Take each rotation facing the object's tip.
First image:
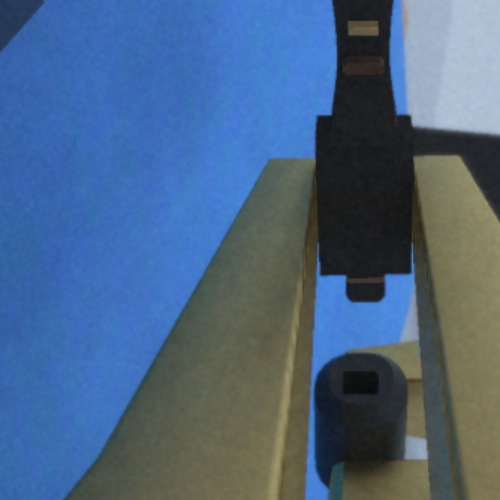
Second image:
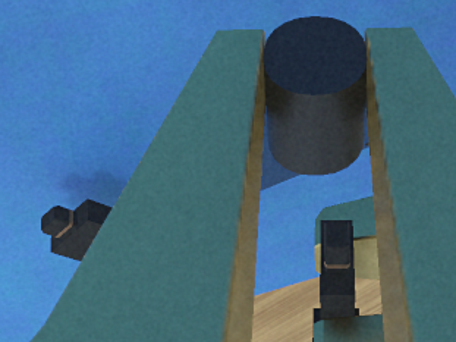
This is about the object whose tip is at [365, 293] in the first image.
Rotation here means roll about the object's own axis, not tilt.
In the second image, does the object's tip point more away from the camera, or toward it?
toward
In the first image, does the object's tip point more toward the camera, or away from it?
away
